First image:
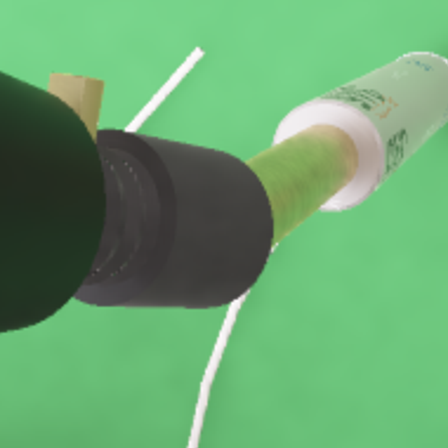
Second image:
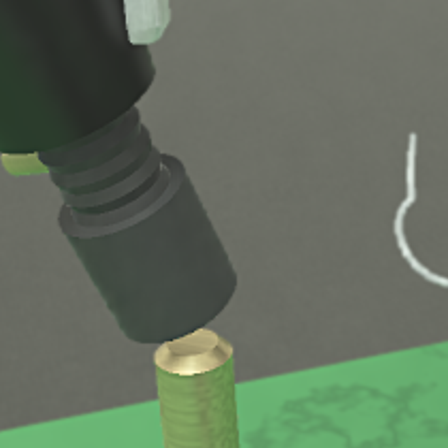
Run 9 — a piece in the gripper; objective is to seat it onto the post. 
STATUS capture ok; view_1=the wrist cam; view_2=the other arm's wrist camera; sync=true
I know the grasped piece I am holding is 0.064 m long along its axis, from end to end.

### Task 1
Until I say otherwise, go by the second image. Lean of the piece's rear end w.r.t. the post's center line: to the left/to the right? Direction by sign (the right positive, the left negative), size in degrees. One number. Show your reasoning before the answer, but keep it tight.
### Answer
Leading end at (178, 299)
30 mm back along its center line: (80, 117)
If it were straight, that would be at (158, 86)
The difference has a component of 80.2 px to the left
At about 8.44 px/mm, that's 80.2 / 8.44 = 9.5 mm
Its rear end leans asin(9.5 / 30) = 18° that way, so its leading end points to the right
Answer: -18
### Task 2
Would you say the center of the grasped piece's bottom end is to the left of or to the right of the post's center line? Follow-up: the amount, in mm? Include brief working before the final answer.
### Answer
Leading end at (178, 299), post at (192, 341)
Gap along the axis ≈ 5.9 mm
Pushed straight on, it lands at (182, 338)
Its miss has a component of 9.8 px to the left
Scale that way ≈ 7.5 px/mm
Offset = 9.8 / 7.5 = 1.3 mm
Answer: left, 1.3 mm
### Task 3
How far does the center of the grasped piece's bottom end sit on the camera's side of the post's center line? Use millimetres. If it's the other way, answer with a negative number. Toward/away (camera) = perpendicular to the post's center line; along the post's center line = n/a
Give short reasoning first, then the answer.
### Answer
The second image: leading end at (178, 299), post at (192, 341)
The first image: leading end at (204, 227), post at (215, 232)
Let g be the gap along the axis, d the offset away from the second image's camera, and s the offset to the right in the second image
s ≈ -1.3 mm
In the second image it looks 5.8 mm out along the axis: 0.86 g + 0.51 d = 5.8
In the first image it looks 0.7 mm out along the axis: 0.36 g - 0.92 d + 0.18 s = 0.7
Solving: g = 6.0 mm, d = 1.3 mm
Answer: -1.3
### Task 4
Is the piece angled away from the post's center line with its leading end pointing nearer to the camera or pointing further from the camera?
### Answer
further
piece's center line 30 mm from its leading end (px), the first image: (24, 207)
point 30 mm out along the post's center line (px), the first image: (116, 300)
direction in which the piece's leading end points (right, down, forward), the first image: [0.63, 0.18, 0.75]
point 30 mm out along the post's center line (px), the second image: (173, 134)
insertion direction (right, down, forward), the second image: [0.01, 0.93, 0.38]
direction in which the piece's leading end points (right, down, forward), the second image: [0.29, 0.79, 0.54]
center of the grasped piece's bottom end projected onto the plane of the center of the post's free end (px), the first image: (220, 217)
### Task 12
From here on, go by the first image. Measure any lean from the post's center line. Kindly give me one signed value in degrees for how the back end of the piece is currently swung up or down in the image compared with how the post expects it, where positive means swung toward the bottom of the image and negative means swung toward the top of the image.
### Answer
-13°
